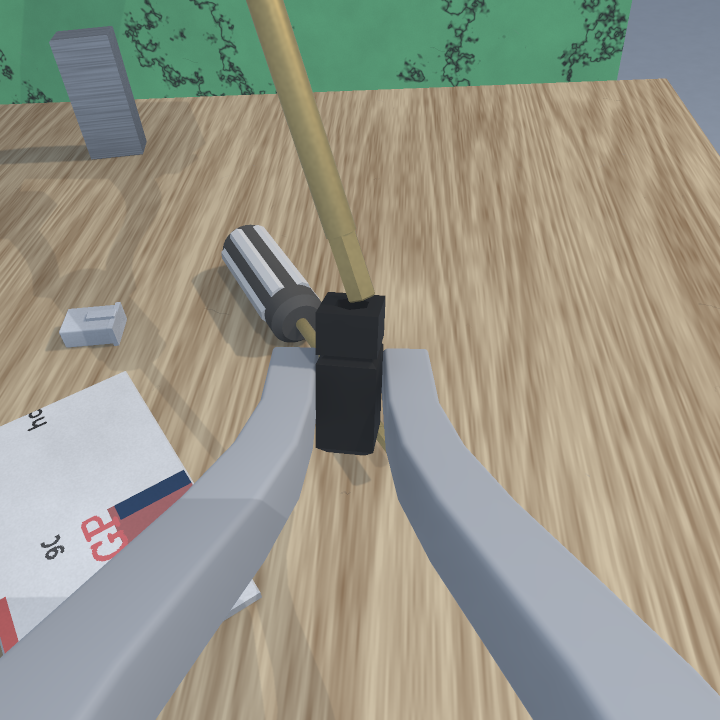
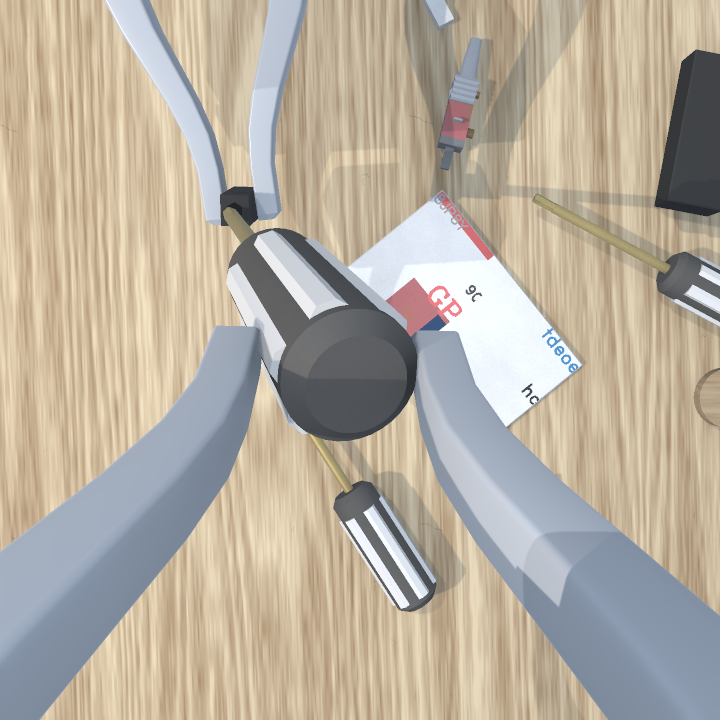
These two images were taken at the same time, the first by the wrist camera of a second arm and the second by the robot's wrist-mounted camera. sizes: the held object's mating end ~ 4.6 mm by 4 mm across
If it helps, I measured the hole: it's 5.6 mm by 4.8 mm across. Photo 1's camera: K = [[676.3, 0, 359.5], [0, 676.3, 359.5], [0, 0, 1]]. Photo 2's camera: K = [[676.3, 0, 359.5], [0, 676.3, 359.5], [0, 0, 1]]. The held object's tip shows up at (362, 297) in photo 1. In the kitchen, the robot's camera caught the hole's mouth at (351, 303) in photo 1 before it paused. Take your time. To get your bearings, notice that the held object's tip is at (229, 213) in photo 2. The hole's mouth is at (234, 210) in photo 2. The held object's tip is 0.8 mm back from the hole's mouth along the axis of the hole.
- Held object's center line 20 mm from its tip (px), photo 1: (318, 165)
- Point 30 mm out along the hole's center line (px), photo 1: (356, 87)
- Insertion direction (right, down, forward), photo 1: [-0.03, 0.91, 0.40]
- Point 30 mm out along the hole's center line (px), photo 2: (212, 227)
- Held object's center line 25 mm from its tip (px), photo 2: (241, 230)
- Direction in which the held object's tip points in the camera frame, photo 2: [-0.31, -0.38, 0.87]
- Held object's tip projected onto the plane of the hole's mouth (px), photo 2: (230, 213)
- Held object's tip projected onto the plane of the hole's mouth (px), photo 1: (362, 302)
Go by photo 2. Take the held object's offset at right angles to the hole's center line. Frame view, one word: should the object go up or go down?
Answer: up
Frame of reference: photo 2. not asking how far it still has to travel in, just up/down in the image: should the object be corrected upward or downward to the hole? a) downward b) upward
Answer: b
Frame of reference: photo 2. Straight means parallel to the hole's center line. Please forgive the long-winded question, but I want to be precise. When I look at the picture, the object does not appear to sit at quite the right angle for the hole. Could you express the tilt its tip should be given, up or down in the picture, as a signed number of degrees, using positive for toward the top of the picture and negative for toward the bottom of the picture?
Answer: -2°
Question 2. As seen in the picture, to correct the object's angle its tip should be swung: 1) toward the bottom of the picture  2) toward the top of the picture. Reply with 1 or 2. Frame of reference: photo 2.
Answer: 1
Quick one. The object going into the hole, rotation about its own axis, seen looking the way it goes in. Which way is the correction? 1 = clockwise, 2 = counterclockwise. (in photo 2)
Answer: 1
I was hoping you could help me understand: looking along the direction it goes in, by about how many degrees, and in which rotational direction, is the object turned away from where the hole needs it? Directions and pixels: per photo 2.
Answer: 10° counterclockwise
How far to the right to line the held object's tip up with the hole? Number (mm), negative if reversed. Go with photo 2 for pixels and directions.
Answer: 1.5
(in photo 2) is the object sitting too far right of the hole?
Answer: no
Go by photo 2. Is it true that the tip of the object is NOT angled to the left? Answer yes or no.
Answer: no
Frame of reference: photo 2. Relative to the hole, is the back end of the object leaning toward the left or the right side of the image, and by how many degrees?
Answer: Toward the right side, 20 degrees
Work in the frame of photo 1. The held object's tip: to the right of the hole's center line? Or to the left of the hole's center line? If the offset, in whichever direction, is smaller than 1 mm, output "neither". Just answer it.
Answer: Right
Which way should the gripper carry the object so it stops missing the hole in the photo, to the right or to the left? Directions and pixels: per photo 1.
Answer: It should carry it to the left.
